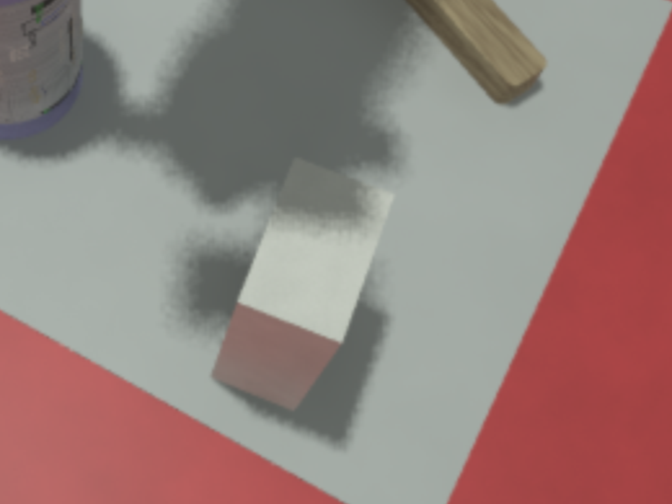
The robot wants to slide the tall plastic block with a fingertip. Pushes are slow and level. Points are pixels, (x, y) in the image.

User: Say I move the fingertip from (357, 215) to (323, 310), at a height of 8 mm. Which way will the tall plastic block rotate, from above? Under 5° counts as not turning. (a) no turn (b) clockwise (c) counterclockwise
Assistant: b
